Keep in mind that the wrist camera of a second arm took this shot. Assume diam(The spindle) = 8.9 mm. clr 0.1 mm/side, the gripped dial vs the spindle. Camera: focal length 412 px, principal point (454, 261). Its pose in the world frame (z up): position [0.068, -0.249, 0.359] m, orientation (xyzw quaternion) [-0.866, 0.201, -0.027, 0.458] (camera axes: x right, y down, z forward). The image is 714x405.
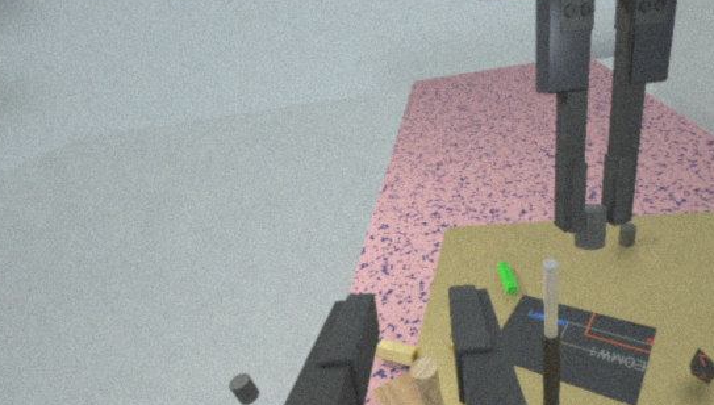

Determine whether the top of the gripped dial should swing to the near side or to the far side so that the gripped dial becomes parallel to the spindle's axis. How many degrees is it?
Near side, 13°
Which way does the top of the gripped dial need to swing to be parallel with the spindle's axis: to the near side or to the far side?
Near side
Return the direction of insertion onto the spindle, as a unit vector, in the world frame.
[0.00, 0.00, -1.00]
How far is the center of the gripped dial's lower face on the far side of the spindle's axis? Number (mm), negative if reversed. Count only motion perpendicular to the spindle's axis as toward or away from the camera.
17.9
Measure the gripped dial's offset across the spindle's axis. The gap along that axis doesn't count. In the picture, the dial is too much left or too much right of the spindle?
Too much right
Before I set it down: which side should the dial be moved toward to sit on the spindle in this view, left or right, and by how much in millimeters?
Left, 22.8 millimeters
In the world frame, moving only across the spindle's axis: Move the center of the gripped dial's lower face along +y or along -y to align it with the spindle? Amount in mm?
-y, 1.2 mm
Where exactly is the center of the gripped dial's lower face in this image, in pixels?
(589, 244)
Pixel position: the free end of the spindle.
(550, 263)
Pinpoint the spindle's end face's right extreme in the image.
(558, 263)
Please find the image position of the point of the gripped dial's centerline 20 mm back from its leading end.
(590, 214)
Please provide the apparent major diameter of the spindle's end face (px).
15 px
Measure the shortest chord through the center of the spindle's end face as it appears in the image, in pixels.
9 px
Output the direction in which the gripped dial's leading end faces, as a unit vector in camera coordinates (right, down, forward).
[0.08, 0.92, 0.39]
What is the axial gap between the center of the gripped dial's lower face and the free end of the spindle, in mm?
2.3 mm
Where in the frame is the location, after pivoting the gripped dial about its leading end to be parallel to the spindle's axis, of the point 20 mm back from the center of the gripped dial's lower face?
(591, 217)
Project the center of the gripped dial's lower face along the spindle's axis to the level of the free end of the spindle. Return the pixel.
(589, 247)
